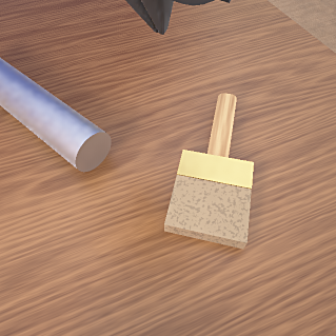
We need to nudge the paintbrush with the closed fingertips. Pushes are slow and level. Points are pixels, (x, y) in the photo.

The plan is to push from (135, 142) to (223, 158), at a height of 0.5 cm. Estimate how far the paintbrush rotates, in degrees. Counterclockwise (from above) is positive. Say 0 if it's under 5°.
-24
